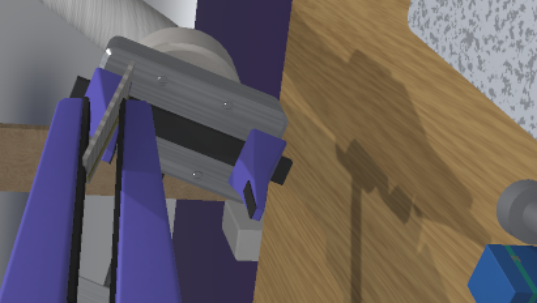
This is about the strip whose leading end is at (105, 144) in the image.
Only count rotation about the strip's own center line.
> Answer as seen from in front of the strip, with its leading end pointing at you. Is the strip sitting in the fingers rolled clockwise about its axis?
No
